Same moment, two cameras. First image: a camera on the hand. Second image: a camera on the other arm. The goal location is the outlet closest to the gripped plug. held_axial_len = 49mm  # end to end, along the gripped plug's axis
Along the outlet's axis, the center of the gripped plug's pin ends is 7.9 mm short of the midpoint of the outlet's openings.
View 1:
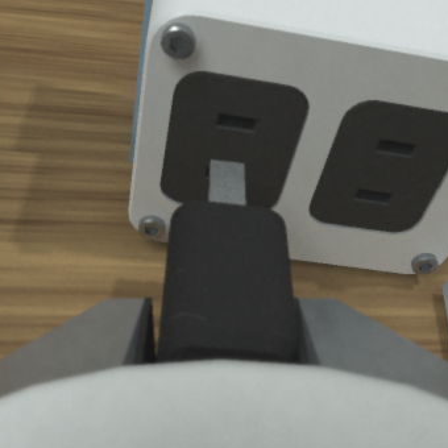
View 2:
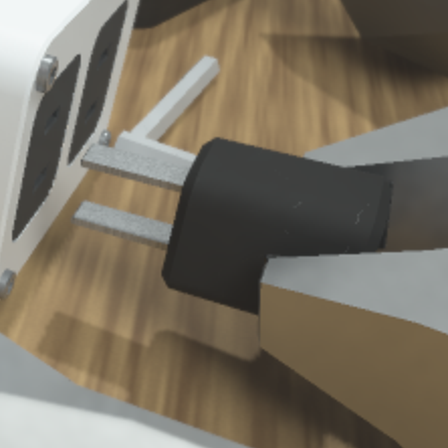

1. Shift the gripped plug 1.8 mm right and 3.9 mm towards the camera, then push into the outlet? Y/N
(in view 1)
No. Tilt the gripped plug's back end 3 degrees away from the camera, pivoting on its tip. Twist it 3 degrees clockwise, as seen from its back end. Then make that move, and slide it straight in.

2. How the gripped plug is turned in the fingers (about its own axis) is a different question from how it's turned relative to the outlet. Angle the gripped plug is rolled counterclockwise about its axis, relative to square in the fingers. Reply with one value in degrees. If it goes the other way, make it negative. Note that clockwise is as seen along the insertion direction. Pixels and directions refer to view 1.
-8

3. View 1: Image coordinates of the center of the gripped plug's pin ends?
(222, 190)

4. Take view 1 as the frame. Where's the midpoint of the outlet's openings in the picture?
(230, 150)

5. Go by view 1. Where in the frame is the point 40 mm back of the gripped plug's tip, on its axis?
(221, 348)

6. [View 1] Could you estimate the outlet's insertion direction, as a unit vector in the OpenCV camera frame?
[0.00, -0.74, 0.68]

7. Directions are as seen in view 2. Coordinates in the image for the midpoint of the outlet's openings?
(46, 149)

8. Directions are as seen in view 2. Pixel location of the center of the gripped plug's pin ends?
(81, 183)

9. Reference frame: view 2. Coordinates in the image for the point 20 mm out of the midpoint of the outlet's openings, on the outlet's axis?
(152, 182)

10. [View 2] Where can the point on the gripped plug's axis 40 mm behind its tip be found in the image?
(309, 245)

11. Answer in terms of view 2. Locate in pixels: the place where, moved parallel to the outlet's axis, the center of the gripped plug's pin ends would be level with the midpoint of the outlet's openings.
(40, 171)

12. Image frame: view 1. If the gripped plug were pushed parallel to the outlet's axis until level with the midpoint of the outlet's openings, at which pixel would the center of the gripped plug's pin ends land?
(222, 166)
